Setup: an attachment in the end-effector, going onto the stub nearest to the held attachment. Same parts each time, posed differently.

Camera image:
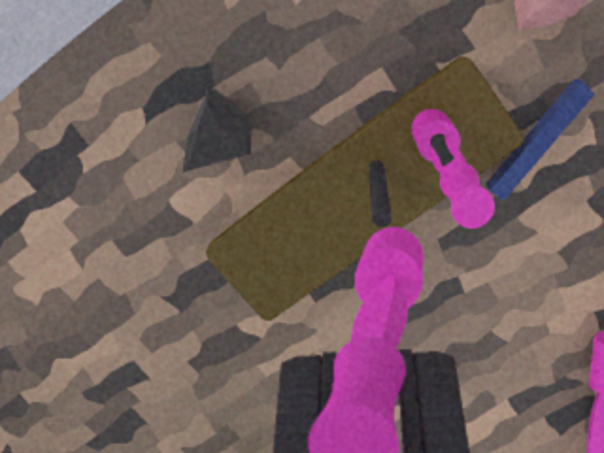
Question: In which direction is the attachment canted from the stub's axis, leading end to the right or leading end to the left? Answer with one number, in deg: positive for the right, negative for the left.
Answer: 5
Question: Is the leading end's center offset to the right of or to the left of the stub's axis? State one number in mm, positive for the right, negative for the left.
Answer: 1.7
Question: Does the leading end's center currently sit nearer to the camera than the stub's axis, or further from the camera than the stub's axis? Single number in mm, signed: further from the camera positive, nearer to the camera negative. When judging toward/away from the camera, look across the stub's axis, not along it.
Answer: -1.5
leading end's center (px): (393, 255)
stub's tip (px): (382, 218)
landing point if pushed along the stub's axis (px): (387, 212)

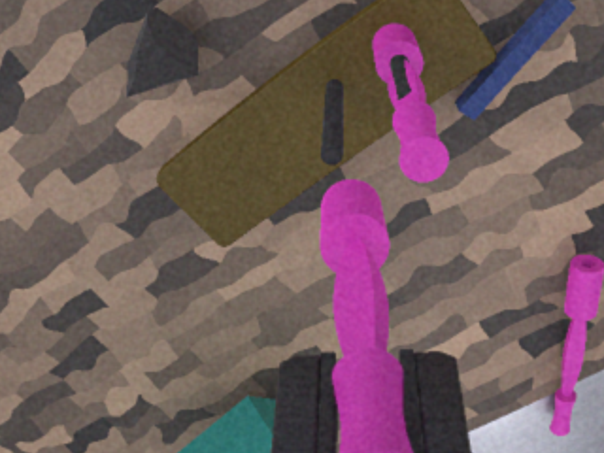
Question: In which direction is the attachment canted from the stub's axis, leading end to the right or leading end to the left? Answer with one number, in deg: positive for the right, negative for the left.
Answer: -1
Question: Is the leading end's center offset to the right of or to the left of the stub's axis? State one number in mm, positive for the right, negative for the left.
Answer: 4.3
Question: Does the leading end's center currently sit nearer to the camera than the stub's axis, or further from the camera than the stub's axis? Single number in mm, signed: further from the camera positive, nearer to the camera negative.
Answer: 3.0
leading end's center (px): (351, 207)
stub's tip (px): (331, 156)
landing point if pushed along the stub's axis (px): (350, 167)
